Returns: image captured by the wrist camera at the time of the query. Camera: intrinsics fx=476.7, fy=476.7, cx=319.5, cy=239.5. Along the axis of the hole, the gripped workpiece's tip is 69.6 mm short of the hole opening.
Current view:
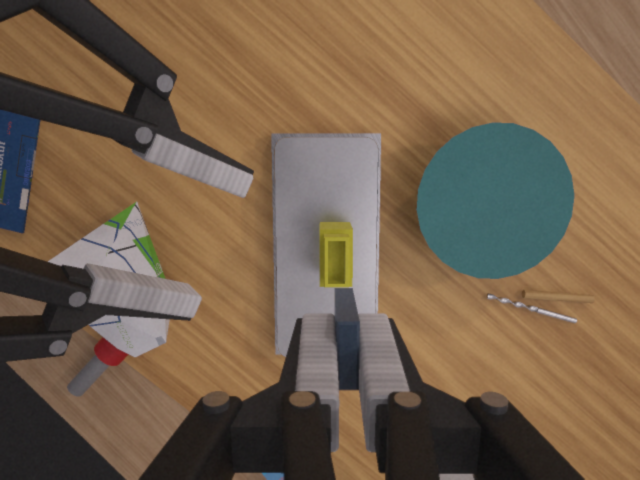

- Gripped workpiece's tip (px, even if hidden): x=343, y=315
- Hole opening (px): x=336, y=262
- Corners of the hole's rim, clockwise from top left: x=328, y=241, x=345, y=241, x=345, y=283, x=327, y=283
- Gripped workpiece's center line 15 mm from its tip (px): x=345, y=335
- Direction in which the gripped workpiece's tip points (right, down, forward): [0.01, -0.17, 0.99]
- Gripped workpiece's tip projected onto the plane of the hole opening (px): x=336, y=262
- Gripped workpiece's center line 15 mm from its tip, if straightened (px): x=345, y=335
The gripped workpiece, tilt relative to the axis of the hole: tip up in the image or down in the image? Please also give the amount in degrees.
0°
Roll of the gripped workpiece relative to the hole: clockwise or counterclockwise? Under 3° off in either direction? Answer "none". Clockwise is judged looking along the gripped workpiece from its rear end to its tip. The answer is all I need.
none
